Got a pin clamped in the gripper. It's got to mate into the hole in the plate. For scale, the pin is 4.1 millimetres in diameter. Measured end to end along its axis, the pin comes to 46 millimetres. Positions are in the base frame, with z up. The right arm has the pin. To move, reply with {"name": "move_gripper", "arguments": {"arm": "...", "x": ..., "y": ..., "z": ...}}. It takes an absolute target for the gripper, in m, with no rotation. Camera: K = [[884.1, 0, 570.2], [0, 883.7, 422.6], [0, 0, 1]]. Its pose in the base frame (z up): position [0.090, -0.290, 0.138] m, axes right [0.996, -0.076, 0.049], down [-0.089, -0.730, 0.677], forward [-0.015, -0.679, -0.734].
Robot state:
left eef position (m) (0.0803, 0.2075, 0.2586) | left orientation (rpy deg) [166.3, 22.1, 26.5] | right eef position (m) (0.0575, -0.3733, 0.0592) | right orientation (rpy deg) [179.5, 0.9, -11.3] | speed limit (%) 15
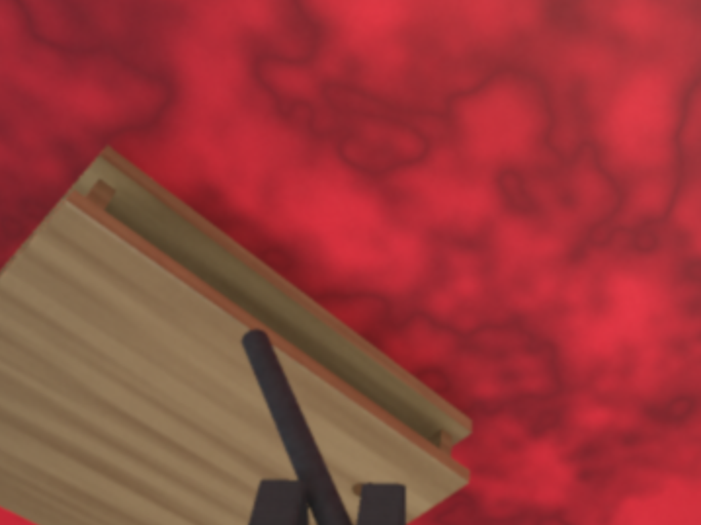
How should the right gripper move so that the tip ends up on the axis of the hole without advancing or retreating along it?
{"name": "move_gripper", "arguments": {"arm": "right", "x": 0.0634, "y": -0.4164, "z": 0.0592}}
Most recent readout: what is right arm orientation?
[179.5, 0.9, -11.3]
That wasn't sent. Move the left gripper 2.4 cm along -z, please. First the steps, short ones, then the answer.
Now at (0.0803, 0.2075, 0.2586)
Move by (0.0000, 0.0000, -0.0240)
x: 0.0803 + 0.0000 = 0.0803
y: 0.2075 + 0.0000 = 0.2075
z: 0.2586 - 0.0240 = 0.2346
Answer: {"name": "move_gripper", "arguments": {"arm": "left", "x": 0.0803, "y": 0.2075, "z": 0.2346}}
